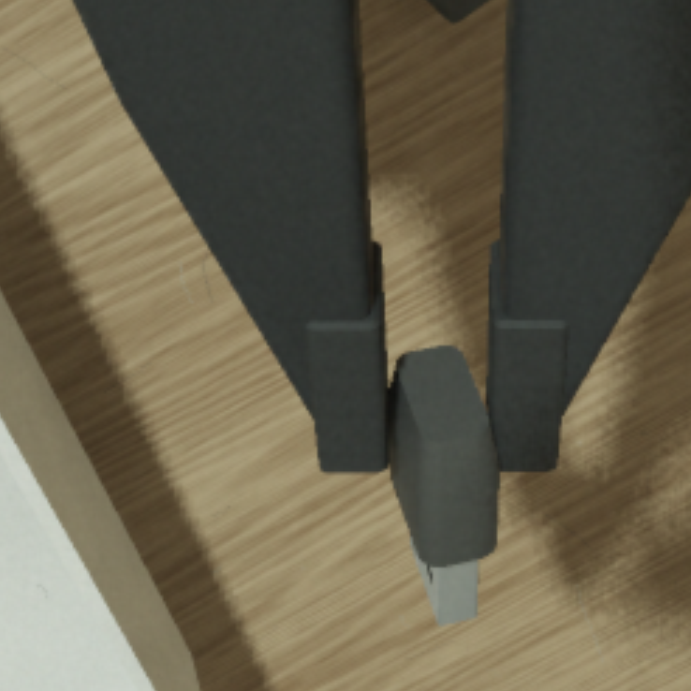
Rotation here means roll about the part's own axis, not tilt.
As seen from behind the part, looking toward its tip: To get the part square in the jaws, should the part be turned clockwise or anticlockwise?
Clockwise
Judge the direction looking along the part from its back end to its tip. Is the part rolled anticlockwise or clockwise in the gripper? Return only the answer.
Anticlockwise
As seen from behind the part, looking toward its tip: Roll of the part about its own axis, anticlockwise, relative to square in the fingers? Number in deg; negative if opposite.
15
